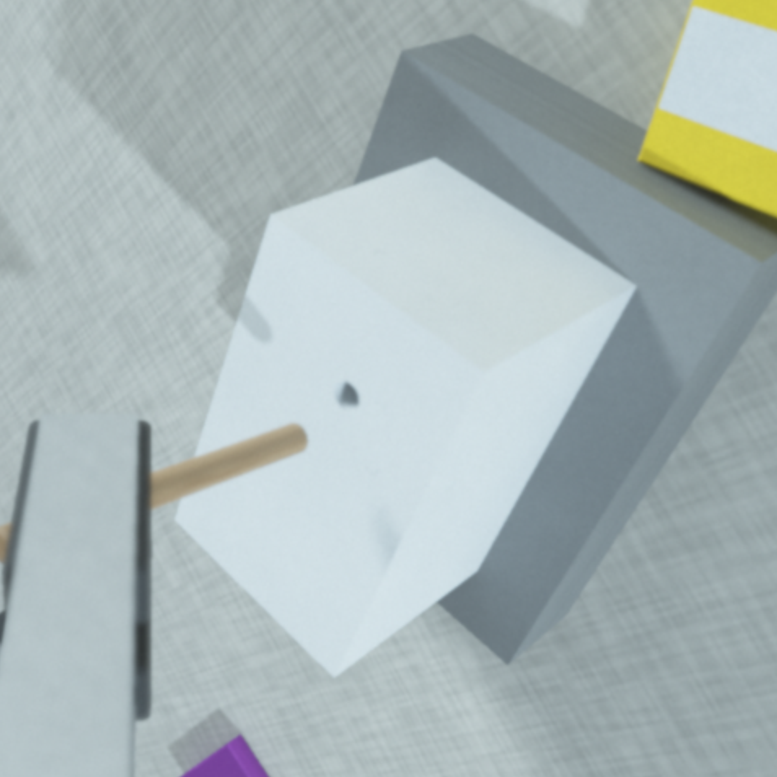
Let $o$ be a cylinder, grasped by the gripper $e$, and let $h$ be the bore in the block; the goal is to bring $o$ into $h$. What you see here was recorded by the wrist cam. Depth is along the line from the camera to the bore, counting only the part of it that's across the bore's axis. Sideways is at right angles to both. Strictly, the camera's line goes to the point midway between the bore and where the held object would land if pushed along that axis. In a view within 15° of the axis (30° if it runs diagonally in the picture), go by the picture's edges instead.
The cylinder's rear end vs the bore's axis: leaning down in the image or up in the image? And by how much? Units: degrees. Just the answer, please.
Up, 5 degrees

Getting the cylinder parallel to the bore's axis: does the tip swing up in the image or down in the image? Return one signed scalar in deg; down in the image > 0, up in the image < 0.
-5

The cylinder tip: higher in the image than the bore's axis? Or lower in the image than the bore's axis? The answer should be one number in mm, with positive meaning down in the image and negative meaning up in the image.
1.7

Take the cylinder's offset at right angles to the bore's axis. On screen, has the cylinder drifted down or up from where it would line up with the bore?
Down

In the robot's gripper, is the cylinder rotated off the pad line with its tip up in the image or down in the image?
Down

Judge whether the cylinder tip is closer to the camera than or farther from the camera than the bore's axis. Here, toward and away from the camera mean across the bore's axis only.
Farther
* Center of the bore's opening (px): [346, 396]
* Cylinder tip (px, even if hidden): [298, 436]
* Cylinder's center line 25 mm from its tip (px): [157, 488]
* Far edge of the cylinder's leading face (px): [290, 440]
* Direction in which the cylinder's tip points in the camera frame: [0.73, -0.16, 0.67]
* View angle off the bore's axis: 45 degrees
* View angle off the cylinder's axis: 44 degrees
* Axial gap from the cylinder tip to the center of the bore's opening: 7.7 mm
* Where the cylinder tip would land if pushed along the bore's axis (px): [336, 416]
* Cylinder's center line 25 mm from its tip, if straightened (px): [157, 512]
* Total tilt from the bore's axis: 7 degrees
